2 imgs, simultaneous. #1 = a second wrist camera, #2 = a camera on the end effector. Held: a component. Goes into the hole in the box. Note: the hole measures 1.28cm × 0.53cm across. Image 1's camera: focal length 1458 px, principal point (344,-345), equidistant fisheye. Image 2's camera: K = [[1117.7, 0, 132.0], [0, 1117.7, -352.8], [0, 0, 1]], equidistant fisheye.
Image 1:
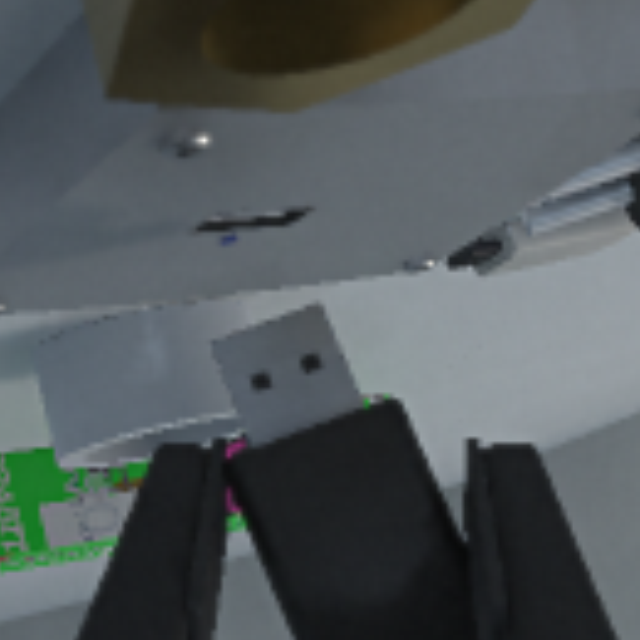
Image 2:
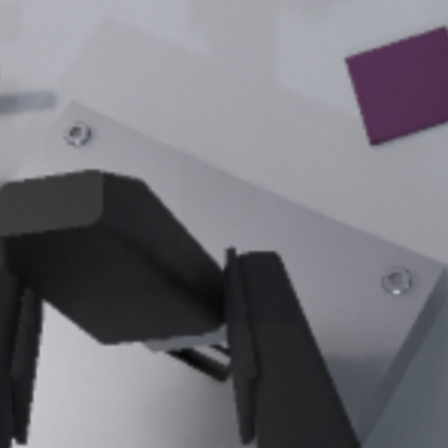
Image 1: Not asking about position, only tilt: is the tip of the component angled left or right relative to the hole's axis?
left
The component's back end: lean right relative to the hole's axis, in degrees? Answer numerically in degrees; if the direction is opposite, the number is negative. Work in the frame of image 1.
5
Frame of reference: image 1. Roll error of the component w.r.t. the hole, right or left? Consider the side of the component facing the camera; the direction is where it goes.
left
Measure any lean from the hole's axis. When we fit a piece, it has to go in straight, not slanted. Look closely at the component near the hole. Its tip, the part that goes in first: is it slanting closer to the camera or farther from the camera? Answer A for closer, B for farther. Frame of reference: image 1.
A
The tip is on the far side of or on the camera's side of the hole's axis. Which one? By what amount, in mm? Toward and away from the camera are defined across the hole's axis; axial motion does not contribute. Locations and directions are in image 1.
camera's side, 0.6 mm
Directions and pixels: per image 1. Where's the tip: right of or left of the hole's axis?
left
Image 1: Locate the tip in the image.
(265,324)
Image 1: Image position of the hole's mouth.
(253,220)
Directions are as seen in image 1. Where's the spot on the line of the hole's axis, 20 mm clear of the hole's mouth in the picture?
(307,399)
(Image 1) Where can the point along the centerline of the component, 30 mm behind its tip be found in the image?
(379,592)
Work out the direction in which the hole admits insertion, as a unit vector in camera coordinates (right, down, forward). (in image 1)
[-0.29, -0.76, 0.58]
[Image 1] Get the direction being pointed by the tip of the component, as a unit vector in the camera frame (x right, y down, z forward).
[-0.38, -0.76, 0.53]
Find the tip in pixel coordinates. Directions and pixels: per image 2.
(191,333)
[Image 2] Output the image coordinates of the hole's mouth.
(198,351)
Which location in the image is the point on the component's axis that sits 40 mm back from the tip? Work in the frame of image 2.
(73,226)
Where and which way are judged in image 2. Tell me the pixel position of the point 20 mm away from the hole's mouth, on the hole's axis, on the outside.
(162,314)
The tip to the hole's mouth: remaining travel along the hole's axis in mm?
11.4 mm
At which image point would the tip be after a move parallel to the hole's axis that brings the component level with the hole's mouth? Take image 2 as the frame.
(210,353)
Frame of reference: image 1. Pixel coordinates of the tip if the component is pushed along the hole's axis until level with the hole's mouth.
(236,223)
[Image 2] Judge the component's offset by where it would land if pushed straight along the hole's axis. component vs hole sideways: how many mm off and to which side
1.8 mm, right
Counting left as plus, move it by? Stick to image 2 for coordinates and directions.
1.8 mm
